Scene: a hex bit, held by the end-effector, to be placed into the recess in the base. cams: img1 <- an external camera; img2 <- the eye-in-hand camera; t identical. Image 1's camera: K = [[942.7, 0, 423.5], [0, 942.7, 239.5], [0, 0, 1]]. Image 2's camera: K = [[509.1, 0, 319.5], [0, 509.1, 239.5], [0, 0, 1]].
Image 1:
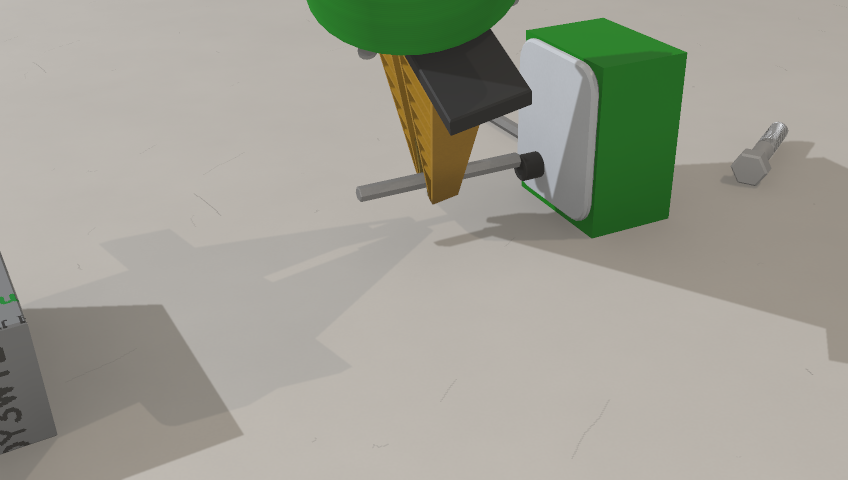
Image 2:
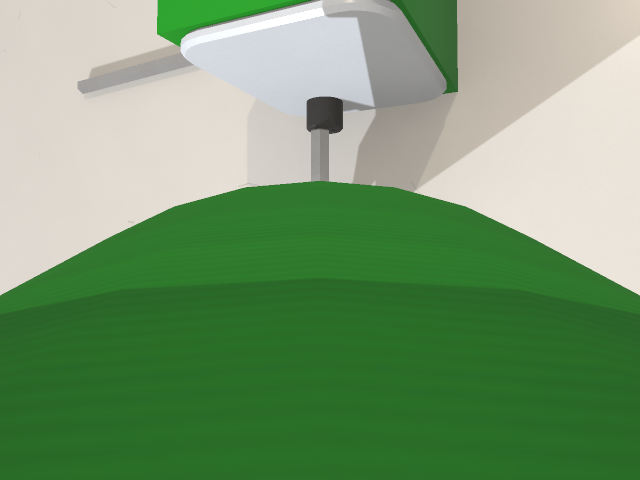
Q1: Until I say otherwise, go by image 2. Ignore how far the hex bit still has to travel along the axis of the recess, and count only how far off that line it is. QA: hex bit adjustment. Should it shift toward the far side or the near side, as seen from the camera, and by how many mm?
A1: Far side, 3.8 mm

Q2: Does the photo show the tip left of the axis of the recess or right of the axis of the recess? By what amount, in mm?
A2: 1.3 mm left

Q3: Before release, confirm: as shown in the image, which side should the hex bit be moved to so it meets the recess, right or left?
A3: Right

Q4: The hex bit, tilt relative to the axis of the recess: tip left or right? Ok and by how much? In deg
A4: 0.0 degrees
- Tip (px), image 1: (518,159)
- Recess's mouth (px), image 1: (519,168)
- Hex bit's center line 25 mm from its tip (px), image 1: (456,172)
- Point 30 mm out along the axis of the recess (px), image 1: (446,184)
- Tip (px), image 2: (320,130)
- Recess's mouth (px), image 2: (324,130)
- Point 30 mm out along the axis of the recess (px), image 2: (324,241)
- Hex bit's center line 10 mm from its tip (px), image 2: (320,168)
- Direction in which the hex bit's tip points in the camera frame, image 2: [0.00, -1.00, 0.04]
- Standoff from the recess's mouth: 1.1 mm
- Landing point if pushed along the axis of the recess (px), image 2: (320,126)
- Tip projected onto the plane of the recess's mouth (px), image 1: (520,158)
